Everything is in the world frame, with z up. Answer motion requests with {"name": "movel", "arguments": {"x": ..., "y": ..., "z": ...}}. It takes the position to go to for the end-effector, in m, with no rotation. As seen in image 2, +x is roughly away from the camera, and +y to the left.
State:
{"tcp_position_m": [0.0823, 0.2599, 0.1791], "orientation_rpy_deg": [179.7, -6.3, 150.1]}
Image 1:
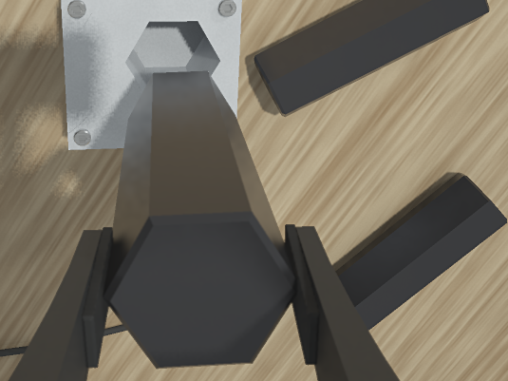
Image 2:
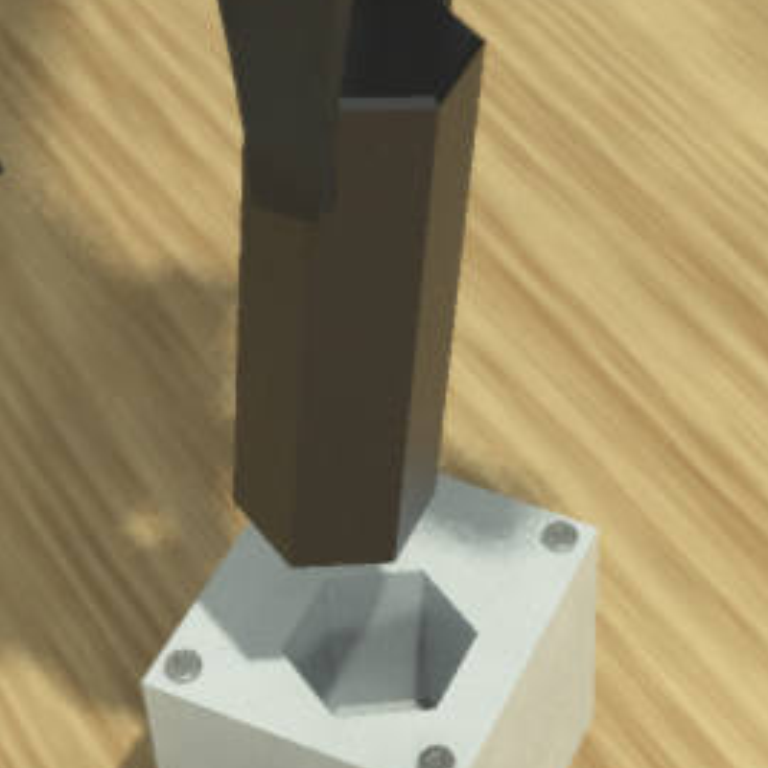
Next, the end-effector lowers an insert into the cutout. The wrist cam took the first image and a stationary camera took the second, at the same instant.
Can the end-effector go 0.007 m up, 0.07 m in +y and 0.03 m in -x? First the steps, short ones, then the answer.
Now at [0.0823, 0.2599, 0.1791]
Move by [-0.0300, 0.0700, 0.0070]
x: 0.0823 - 0.0300 = 0.0523
y: 0.2599 + 0.0700 = 0.3299
z: 0.1791 + 0.0070 = 0.1861
Answer: {"name": "movel", "arguments": {"x": 0.0523, "y": 0.3299, "z": 0.1861}}
